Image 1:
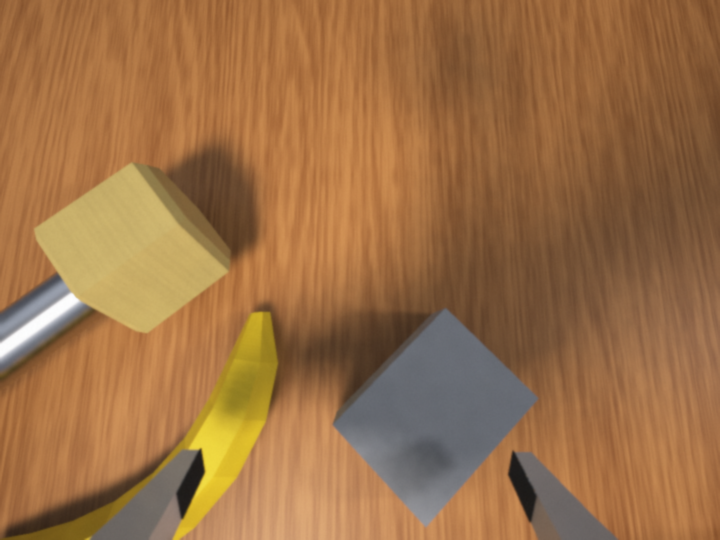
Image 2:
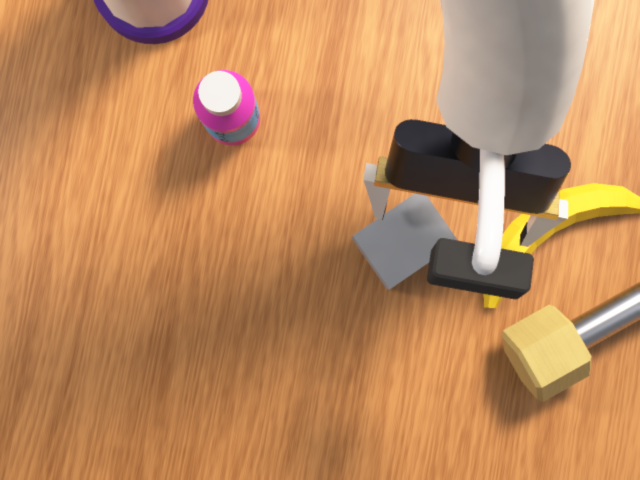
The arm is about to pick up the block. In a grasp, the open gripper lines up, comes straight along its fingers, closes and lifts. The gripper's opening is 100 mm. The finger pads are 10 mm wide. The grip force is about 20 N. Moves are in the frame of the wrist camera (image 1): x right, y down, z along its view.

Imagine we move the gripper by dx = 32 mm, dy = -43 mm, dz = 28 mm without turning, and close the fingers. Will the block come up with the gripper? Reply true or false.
false

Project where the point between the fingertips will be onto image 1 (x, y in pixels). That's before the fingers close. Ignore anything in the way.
[437, 317]

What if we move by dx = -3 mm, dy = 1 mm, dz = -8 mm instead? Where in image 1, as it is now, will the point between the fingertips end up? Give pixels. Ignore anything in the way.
[347, 478]

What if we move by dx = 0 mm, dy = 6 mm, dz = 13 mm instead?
[357, 458]

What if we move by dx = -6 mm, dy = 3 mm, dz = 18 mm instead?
[342, 443]

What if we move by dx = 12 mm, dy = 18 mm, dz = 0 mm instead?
[392, 516]

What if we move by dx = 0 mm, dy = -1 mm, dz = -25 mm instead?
[356, 506]

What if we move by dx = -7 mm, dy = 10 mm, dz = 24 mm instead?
[339, 455]

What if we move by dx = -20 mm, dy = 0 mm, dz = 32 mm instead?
[310, 421]
